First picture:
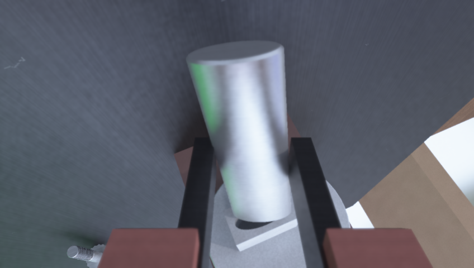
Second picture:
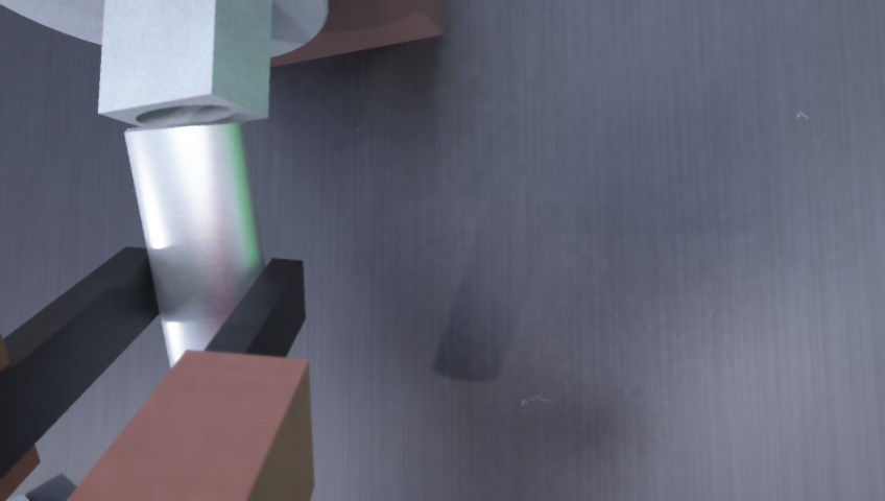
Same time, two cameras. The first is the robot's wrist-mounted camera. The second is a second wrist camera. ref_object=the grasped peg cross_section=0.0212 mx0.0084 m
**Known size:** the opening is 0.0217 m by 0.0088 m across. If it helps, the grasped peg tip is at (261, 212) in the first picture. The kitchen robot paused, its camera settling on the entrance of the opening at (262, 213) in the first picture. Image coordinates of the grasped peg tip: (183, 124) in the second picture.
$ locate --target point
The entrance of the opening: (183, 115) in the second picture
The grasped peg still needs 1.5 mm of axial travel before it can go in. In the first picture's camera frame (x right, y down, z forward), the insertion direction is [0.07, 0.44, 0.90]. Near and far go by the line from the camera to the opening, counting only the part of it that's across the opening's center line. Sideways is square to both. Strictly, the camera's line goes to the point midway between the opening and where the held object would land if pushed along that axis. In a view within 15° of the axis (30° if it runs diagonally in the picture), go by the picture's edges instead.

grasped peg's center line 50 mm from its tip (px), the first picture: (244, 111)
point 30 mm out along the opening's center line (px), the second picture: (175, 284)
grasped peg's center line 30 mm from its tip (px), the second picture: (211, 286)
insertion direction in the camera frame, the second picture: [0.01, -1.00, 0.09]
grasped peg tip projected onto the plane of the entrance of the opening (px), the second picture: (184, 115)
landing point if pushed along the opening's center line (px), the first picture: (261, 213)
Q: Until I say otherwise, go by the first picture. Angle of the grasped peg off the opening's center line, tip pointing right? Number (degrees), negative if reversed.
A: 5
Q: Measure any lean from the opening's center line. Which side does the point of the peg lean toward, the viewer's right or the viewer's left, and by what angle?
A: The viewer's right, 5°
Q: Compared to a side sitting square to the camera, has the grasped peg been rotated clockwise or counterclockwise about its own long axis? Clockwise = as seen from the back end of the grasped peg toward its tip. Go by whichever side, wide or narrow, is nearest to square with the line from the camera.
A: clockwise
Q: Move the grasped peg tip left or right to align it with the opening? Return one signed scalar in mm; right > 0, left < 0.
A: 0.0
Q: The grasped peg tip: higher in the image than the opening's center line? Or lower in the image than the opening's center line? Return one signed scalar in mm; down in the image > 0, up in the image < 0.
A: -0.1
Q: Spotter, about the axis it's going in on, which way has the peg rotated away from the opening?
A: Clockwise
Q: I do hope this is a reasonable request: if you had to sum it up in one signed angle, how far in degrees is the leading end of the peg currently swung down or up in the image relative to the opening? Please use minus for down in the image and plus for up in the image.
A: -18°
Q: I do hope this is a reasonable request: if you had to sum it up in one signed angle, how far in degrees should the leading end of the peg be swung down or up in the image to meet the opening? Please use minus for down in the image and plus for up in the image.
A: +18°
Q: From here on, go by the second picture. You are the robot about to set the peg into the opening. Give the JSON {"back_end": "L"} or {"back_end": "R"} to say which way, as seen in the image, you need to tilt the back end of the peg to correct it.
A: {"back_end": "L"}
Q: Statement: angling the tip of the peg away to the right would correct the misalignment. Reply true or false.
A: true
